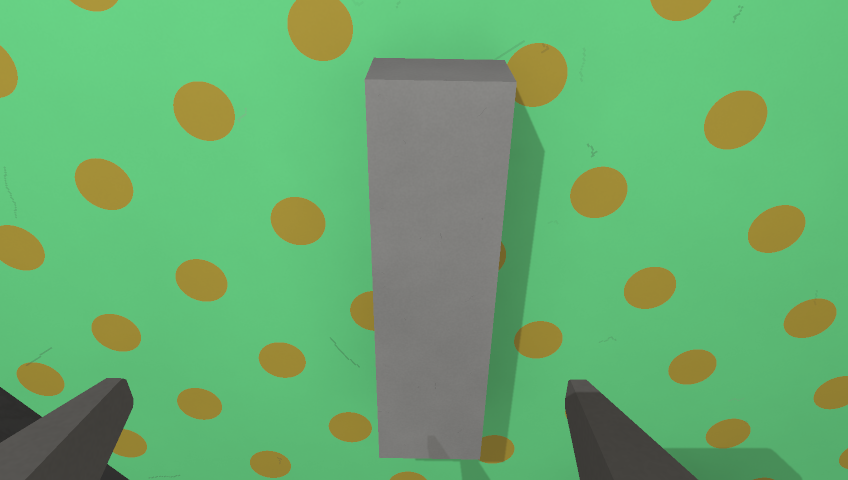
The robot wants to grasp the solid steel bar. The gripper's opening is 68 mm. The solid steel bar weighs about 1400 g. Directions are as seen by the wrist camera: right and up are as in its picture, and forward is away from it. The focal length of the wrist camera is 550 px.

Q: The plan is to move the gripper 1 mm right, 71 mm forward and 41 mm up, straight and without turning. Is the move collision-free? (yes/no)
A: yes

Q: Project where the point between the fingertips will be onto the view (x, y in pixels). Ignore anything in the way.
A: [384, 179]

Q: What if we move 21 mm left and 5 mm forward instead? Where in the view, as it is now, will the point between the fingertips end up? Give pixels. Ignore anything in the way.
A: [221, 381]

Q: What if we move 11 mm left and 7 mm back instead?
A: [262, 402]

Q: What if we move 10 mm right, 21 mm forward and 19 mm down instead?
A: [412, 458]

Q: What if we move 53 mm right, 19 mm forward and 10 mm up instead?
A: [639, 309]

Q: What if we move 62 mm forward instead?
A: [380, 327]

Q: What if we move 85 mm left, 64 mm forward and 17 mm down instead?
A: [68, 387]

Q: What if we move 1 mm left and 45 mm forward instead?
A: [370, 338]

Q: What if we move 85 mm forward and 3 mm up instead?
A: [385, 305]
